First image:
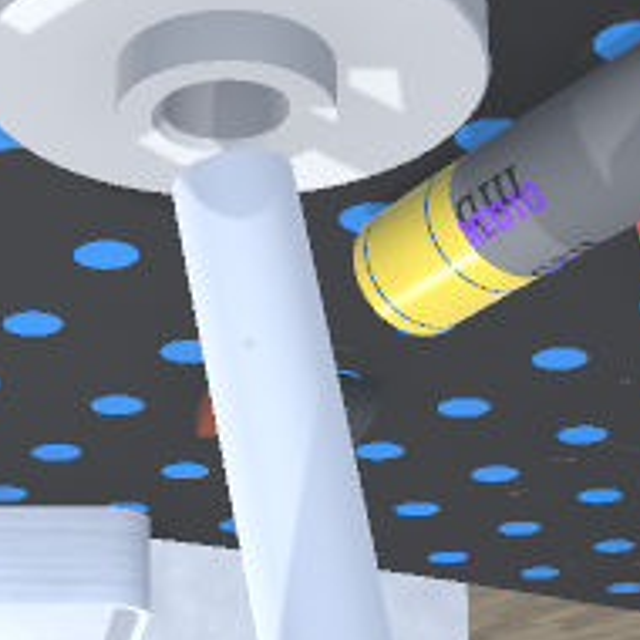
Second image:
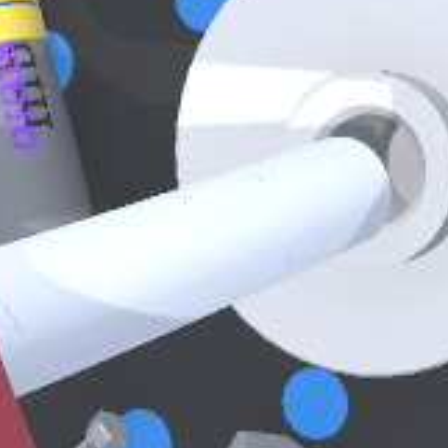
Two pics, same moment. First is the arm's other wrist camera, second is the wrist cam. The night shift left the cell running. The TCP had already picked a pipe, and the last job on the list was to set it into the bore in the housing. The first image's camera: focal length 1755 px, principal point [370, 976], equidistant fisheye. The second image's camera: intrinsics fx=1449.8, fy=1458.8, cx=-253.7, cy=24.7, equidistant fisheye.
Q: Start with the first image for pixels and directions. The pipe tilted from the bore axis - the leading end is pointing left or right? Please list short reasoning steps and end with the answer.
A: Leading end at [232, 179]
30 mm back along its center line: [285, 443]
If it were straight, that would be at [233, 449]
The difference has a component of 52.6 px right
At about 10.31 px/mm, that's 52.6 / 10.31 = 5.1 mm
Its tail end leans asin(5.1 / 30) = 10° that way, so its leading end points left
Answer: Left

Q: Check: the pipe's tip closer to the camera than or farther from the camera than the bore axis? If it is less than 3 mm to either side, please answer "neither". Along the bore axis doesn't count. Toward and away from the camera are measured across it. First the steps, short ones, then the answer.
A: The first image: leading end at [232, 179], bore at [226, 117]
The second image: leading end at [343, 191], bore at [365, 171]
Let g be the gap along the axis, d the offset away from the first image's camera, and s the offset to the right in the first image
s ≈ 0.7 mm
In the first image it looks 6.5 mm out along the axis: 0.86 g + 0.51 d = 6.5
In the second image it looks 1.9 mm across the axis (down is positive): -0.79 d + 0.61 s = 1.9
Solving: g = 8.7 mm, d = -1.9 mm
Answer: neither
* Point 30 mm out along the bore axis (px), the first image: [225, 374]
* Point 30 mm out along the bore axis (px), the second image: [253, 188]
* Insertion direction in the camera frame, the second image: [0.73, 0.03, 0.68]
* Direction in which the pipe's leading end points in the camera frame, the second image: [0.79, -0.11, 0.60]
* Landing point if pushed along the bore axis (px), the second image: [371, 186]
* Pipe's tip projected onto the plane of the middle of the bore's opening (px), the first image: [232, 108]
